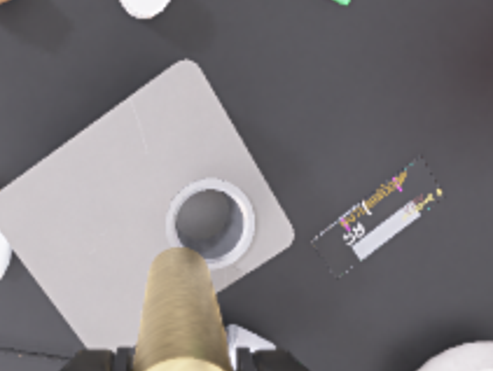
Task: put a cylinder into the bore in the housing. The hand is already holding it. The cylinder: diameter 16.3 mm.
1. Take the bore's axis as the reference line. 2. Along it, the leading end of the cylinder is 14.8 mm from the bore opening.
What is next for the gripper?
Move the cylinder 9.3 mm to the right and 11.4 mm toward the top of the picture. Then guide it straight in.

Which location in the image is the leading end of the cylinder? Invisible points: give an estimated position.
(178, 275)

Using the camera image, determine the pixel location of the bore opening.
(210, 225)

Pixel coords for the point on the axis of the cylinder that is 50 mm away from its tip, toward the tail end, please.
(181, 336)

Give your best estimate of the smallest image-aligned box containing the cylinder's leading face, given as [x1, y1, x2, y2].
[156, 252, 201, 298]

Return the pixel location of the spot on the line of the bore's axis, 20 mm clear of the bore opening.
(216, 234)

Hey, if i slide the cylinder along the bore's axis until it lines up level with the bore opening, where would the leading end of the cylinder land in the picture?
(177, 265)

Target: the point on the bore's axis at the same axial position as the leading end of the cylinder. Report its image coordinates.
(214, 232)

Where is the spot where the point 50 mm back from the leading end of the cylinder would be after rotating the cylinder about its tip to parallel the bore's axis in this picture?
(187, 328)
